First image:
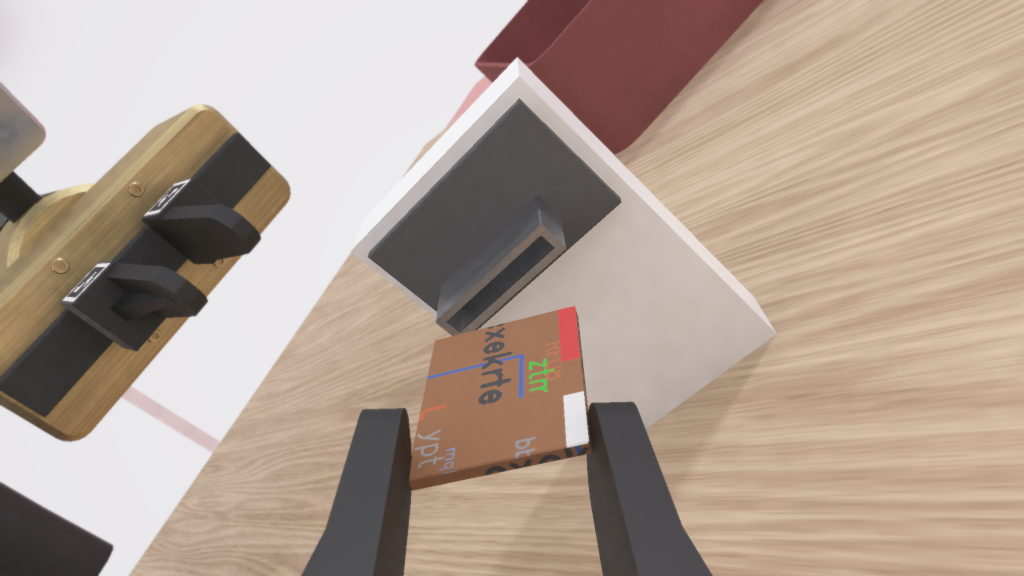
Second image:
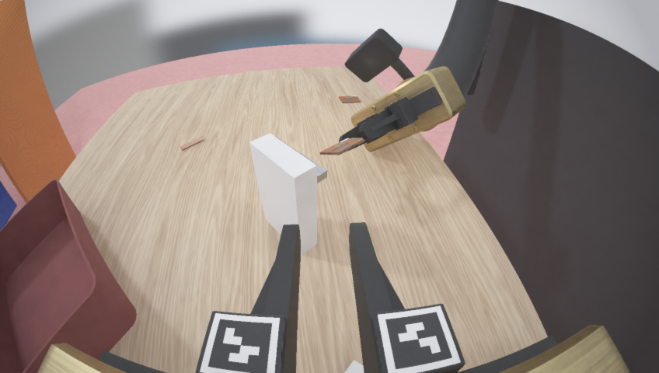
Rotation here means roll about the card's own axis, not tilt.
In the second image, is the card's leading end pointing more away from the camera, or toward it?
toward

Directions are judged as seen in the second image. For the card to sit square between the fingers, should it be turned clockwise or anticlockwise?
anticlockwise

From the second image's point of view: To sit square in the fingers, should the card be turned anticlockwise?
yes

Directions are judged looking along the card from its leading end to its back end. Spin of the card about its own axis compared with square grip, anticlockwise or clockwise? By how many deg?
17° clockwise

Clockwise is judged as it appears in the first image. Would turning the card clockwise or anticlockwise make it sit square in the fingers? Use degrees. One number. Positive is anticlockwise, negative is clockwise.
-17
